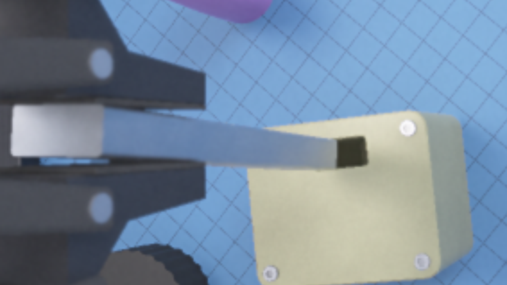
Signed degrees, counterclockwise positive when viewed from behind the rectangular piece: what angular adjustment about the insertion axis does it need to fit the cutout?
+6.2

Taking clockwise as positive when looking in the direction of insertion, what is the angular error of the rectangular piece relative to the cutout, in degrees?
6.2°

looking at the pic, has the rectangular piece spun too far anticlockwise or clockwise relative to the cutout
clockwise

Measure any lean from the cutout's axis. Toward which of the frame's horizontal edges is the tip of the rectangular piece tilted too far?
Toward the bottom edge

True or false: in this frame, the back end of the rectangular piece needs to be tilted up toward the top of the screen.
False

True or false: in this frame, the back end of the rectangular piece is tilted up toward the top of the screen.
True
